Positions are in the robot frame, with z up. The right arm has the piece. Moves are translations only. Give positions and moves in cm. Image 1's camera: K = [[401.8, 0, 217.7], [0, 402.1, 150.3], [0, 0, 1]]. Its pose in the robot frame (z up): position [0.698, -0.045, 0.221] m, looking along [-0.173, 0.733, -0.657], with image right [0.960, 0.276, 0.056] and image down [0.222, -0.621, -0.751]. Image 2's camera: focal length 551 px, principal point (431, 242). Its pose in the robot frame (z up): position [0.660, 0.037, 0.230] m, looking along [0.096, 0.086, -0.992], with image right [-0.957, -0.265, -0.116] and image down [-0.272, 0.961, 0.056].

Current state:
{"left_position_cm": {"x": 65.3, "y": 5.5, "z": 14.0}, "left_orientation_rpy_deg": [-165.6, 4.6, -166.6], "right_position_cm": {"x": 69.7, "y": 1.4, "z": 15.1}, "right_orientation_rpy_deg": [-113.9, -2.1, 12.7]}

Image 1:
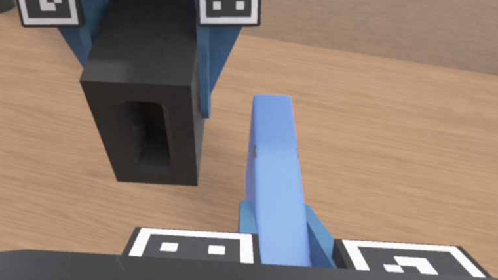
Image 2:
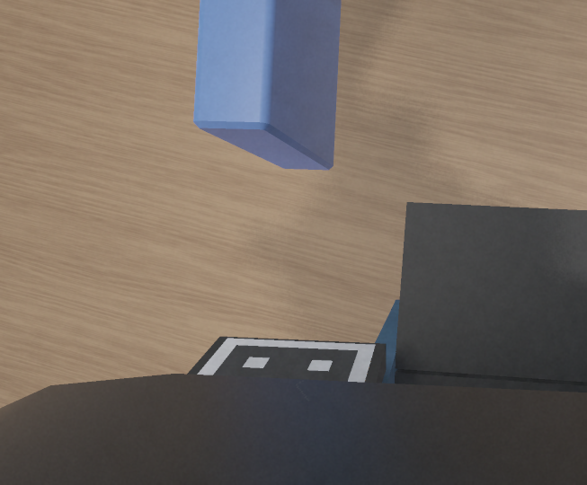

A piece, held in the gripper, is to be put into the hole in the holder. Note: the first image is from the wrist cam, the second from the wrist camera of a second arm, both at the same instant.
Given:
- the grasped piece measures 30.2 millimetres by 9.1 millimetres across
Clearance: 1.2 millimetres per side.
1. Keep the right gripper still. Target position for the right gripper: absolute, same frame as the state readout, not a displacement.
{"x": 69.7, "y": 1.4, "z": 15.1}
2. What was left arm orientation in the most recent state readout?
[-165.6, 4.6, -166.6]
